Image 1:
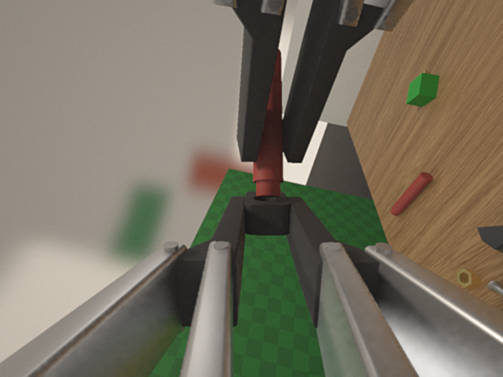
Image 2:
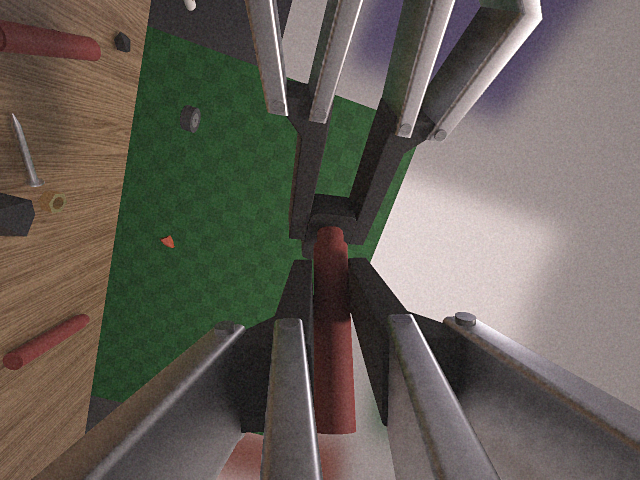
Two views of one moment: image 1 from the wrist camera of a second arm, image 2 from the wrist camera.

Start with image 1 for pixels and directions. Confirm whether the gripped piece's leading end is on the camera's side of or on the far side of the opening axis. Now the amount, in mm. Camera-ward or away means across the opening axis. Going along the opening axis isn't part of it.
Camera's side, 5.0 mm

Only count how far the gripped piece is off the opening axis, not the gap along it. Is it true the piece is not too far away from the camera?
Yes

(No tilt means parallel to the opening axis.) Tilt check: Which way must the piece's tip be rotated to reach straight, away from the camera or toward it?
The tip must be rotated 19° away from the camera.
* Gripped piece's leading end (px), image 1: (268,196)
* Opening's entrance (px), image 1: (265,198)
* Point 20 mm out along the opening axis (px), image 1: (266,161)
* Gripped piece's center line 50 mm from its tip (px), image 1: (267,107)
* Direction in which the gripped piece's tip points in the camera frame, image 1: [-0.01, 0.99, -0.15]
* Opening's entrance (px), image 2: (329,236)
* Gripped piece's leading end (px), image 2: (330,232)
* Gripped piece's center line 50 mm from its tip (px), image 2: (332,338)
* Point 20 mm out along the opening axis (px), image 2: (333,266)
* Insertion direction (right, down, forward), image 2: [-0.07, -0.70, 0.71]
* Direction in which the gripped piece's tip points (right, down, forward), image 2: [0.00, -0.90, 0.45]
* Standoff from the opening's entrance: 2.1 mm
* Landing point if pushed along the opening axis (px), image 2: (329,229)
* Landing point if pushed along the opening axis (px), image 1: (268,200)
